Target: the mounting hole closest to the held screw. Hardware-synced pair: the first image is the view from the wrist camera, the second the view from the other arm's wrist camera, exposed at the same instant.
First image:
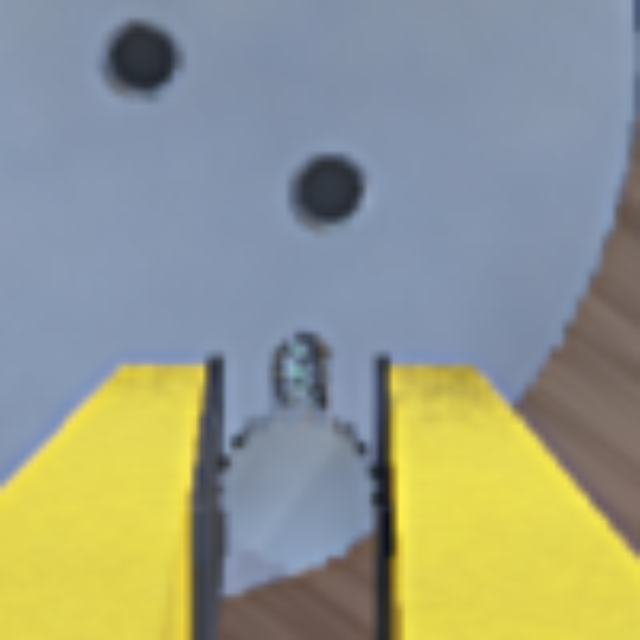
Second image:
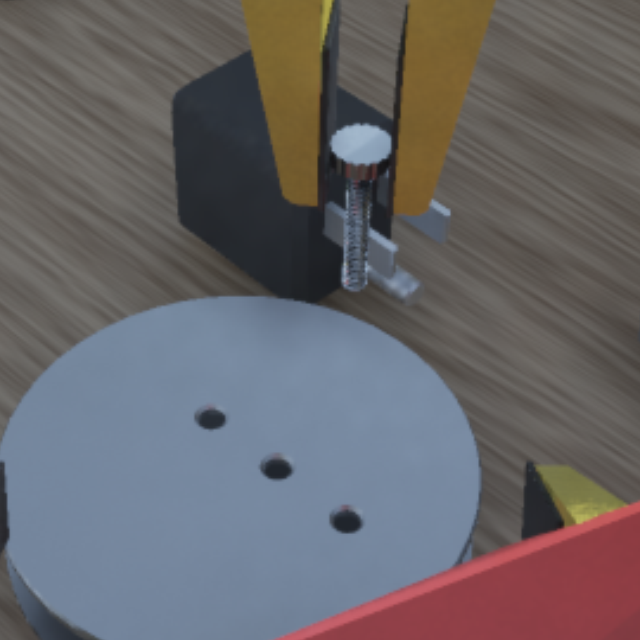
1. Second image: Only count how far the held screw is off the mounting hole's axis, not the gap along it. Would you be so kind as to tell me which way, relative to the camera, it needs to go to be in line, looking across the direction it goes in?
Toward the camera
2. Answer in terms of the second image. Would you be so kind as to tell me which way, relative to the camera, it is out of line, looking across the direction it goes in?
Away from the camera
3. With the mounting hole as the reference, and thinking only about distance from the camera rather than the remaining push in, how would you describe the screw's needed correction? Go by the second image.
Closer to the camera
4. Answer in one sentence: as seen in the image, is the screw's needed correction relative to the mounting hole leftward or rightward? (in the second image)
Its needed correction is rightward.
